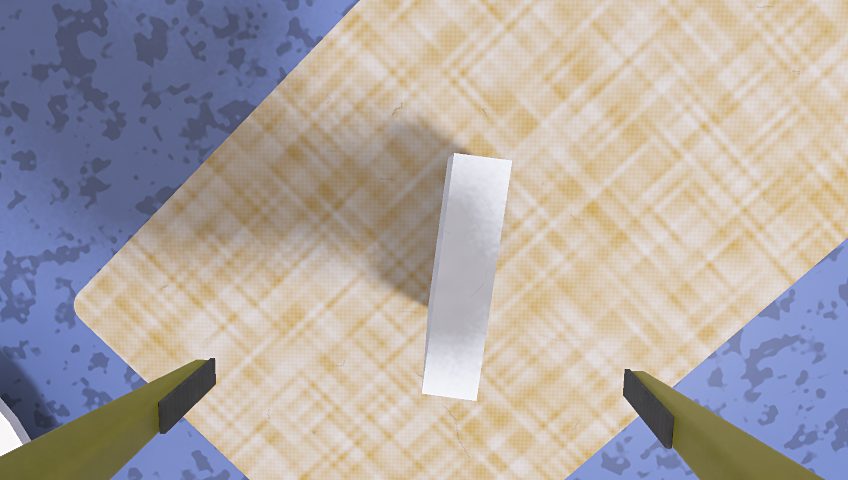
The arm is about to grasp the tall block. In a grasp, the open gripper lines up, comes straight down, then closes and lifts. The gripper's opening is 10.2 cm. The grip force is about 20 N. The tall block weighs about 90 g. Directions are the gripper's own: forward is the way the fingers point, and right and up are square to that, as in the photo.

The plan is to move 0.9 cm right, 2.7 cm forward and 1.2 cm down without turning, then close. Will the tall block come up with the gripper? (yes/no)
yes
